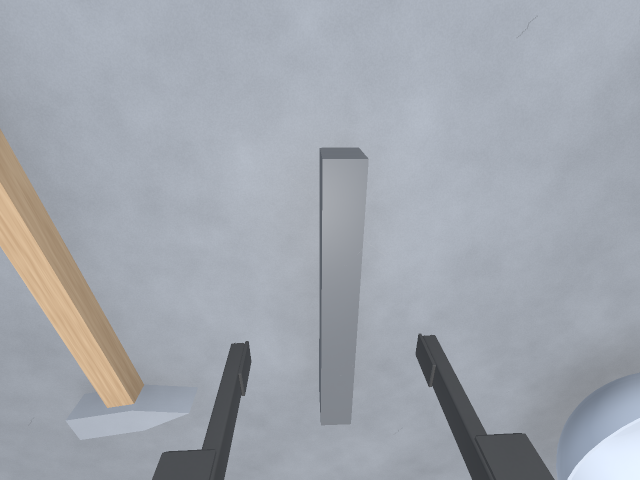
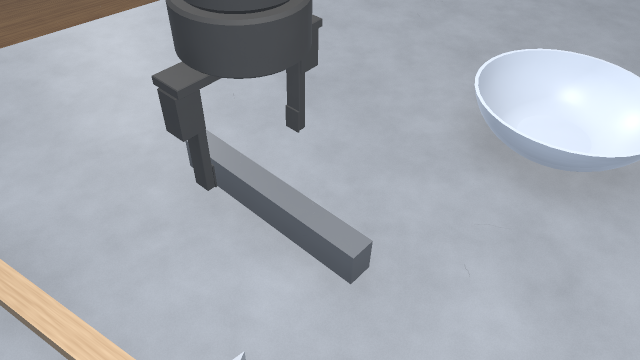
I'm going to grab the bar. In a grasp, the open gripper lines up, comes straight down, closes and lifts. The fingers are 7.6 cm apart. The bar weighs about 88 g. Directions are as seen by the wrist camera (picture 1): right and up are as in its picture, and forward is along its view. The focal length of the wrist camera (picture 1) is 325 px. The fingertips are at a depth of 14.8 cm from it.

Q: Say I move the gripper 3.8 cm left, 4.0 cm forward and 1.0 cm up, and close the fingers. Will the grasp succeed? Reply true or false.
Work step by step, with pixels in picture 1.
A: Open fingertips: (199, 310) and (331, 305)
Their height above the table: 1.5 cm
Way in: a finger hits the bar at (335, 310).
Answer: false

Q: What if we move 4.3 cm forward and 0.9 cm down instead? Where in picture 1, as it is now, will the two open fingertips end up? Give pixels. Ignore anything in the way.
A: (265, 341) and (395, 335)

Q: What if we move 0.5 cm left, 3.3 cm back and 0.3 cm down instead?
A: (216, 391) and (431, 381)
